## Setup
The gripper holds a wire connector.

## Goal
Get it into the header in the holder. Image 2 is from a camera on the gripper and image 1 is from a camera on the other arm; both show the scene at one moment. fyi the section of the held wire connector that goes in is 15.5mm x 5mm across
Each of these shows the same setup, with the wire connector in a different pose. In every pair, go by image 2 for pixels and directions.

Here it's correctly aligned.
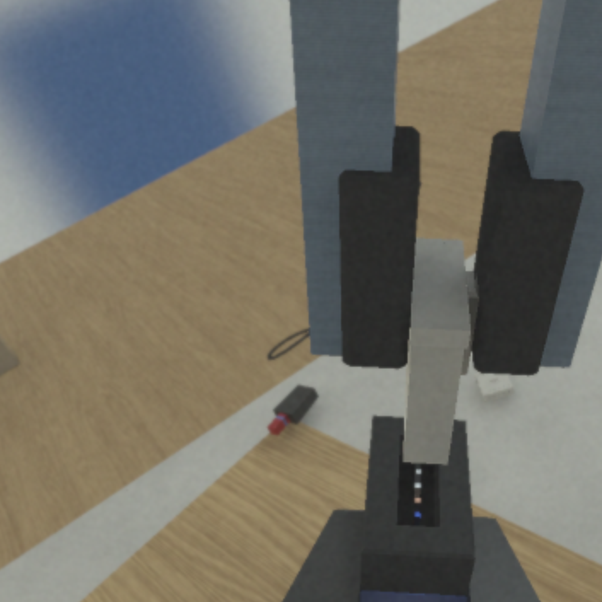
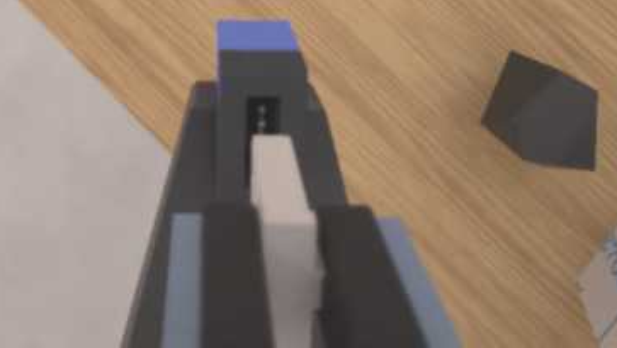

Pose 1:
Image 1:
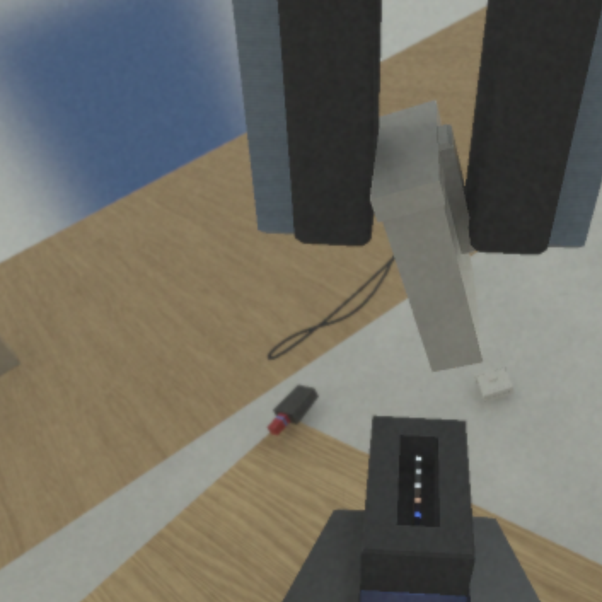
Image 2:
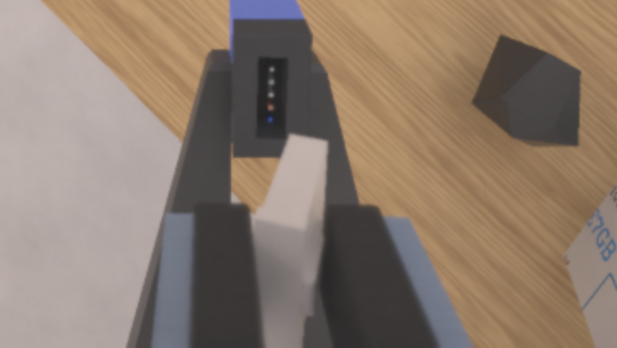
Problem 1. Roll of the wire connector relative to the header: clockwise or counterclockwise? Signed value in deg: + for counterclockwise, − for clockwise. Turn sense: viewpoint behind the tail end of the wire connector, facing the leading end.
0.0

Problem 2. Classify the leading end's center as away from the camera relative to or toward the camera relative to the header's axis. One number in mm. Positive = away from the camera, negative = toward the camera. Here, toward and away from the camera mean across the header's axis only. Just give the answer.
+0.9

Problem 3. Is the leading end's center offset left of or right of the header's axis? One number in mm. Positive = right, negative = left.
+1.9

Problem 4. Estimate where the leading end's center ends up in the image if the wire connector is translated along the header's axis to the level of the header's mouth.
[283, 100]

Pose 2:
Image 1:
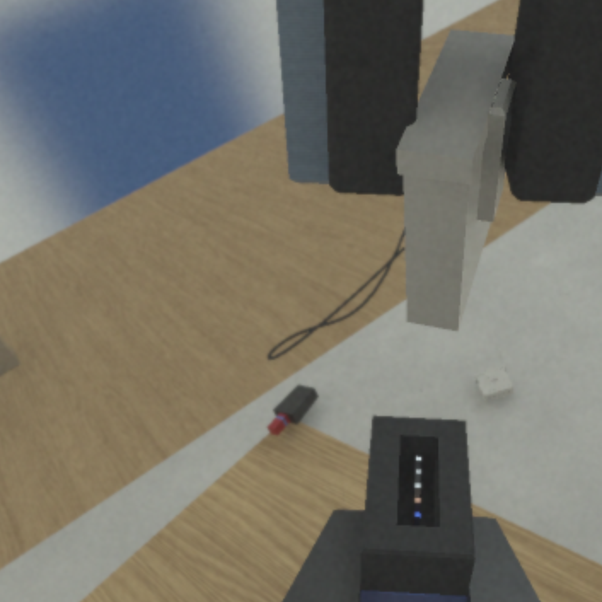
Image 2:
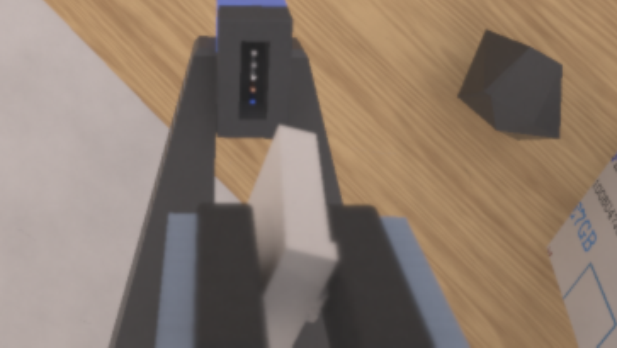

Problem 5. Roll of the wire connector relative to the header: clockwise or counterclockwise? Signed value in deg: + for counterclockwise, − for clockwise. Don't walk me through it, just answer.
-13.8

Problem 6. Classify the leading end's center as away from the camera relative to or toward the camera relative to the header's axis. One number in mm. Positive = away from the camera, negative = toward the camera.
-0.9

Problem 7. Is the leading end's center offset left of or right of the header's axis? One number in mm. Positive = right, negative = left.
+1.4

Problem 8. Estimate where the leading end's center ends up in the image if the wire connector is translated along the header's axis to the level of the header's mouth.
[260, 75]
